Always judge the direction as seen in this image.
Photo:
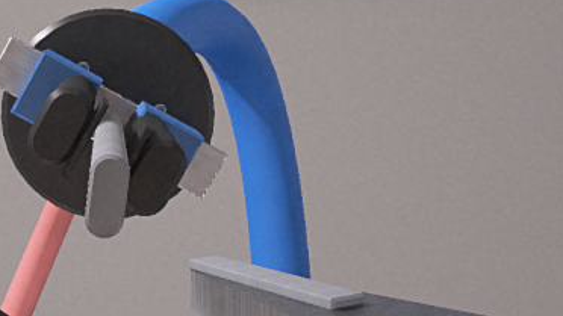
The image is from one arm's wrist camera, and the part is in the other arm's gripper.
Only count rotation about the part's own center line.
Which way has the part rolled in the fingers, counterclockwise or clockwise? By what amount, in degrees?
22 deg counterclockwise
